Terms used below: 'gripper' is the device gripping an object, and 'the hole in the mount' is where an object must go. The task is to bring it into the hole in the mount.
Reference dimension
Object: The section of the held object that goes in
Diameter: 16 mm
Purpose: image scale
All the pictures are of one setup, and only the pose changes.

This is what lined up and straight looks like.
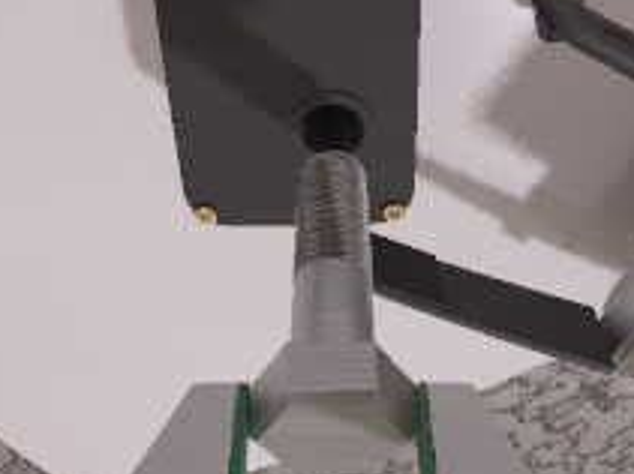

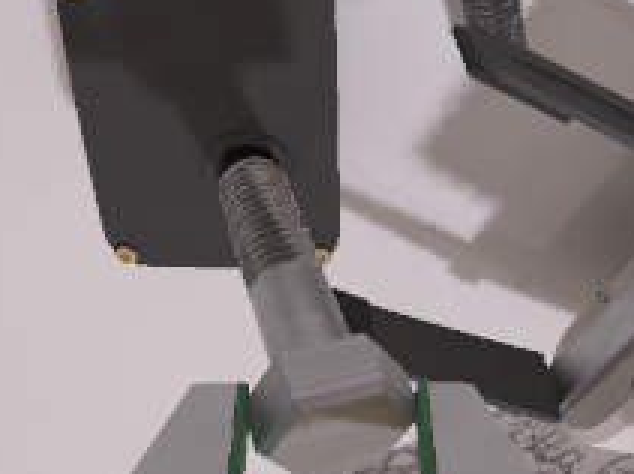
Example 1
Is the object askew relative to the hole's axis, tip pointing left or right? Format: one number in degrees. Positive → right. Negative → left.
-16
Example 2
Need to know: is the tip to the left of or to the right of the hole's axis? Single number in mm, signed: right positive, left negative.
1
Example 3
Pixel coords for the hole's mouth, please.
x=248, y=172
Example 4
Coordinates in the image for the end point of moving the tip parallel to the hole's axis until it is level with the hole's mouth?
x=254, y=162
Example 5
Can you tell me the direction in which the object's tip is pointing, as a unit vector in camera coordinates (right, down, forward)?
[-0.28, -0.45, 0.85]

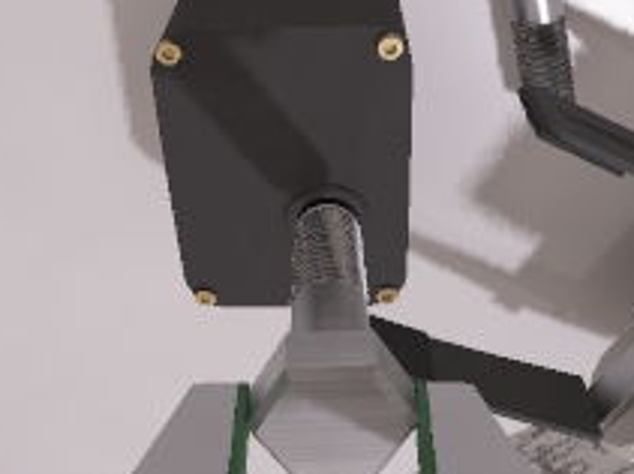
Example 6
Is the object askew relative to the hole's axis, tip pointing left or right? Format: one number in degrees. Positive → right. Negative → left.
-1
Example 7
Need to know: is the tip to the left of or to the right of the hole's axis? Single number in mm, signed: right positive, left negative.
0
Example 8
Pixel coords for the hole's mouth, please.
x=327, y=222
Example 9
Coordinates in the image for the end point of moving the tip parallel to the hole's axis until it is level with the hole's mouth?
x=327, y=198
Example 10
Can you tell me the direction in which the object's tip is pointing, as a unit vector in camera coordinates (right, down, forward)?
[-0.02, -0.23, 0.97]
